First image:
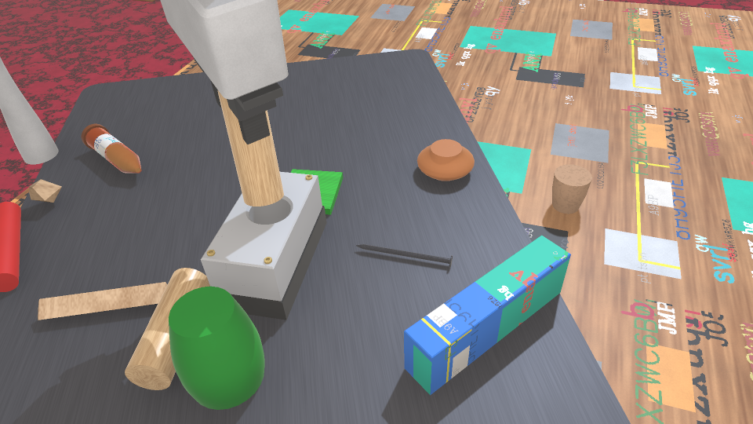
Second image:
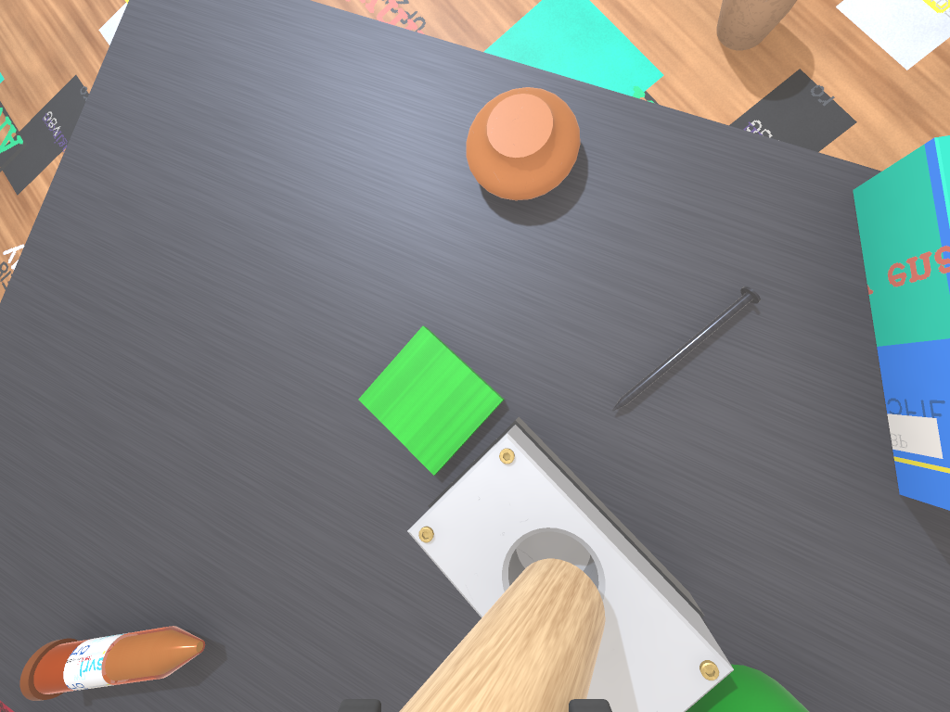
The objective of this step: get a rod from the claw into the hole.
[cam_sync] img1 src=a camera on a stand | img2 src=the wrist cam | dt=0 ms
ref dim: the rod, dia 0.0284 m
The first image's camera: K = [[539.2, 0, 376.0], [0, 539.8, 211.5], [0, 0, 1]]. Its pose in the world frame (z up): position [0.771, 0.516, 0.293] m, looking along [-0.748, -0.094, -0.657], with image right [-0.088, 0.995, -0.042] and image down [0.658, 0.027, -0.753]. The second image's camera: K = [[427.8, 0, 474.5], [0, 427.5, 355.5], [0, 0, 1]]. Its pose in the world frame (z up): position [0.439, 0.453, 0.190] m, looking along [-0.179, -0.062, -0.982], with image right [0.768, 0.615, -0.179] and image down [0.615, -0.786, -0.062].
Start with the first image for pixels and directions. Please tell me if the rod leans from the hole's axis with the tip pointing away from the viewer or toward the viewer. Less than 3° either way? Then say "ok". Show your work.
If it were straight, the rod would be seen about 52° from end-on
It's seen about 65° from end-on
Its tail end leans 65 - 52 = 13° away from the viewer, so its tip points toward the viewer
Answer: Toward
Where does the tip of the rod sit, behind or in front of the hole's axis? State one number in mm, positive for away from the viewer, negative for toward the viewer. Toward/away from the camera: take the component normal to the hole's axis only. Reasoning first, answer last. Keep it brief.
The first image: tip at (264, 197), hole at (269, 208)
The second image: tip at (557, 607), hole at (552, 579)
Let g be the gap along the axis, d the offset away from the first image's camera, and s the offset to the right in the first image
s ≈ -1.9 mm
In the first image it looks 8.9 mm out along the axis: 0.78 g + 0.63 d = 8.9
In the second image it looks 1.5 mm across the axis (right is positive): -0.96 d + 0.28 s = 1.5
Solving: g = 13.1 mm, d = -2.1 mm
Answer: -2.1
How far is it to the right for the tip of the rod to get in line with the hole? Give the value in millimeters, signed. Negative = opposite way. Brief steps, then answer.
Tip at (264, 197), hole at (269, 208)
Gap along the axis ≈ 13.1 mm
Pushed straight in, it lands at (267, 211)
Its miss has a component of 2.7 px to the left
Scale that way ≈ 1.39 px/mm
Offset = 2.7 / 1.39 = 1.9 mm
Answer: 1.9
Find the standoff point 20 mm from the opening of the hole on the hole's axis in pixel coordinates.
(264, 187)
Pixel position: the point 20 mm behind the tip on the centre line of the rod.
(258, 171)
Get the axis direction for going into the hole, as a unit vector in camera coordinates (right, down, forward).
[0.04, 0.75, 0.66]
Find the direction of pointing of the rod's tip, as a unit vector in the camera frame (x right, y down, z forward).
[0.10, 0.88, 0.47]
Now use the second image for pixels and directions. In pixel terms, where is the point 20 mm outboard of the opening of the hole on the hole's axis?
(552, 610)
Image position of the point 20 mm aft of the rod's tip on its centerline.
(541, 637)
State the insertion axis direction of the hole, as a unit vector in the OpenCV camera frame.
[0.18, 0.06, 0.98]
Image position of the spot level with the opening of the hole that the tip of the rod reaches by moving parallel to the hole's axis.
(556, 587)
